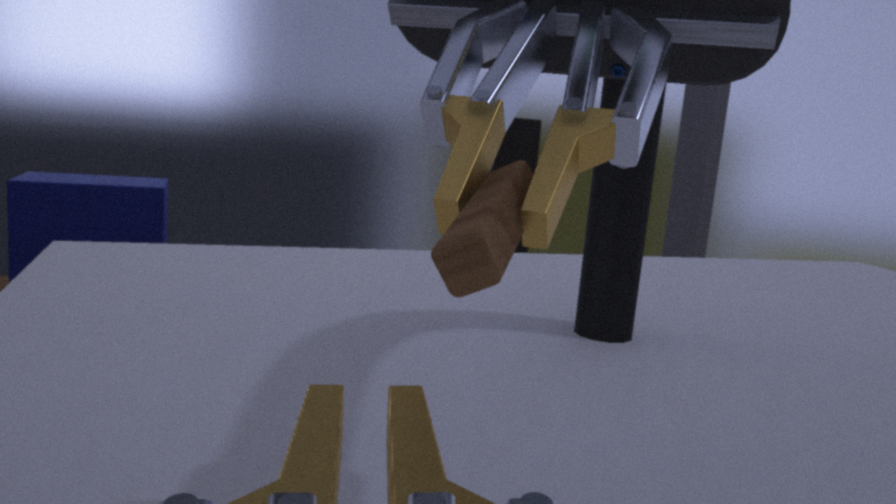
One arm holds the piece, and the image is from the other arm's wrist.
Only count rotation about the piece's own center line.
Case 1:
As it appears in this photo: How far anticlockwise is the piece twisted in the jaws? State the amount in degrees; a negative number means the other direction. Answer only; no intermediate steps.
29
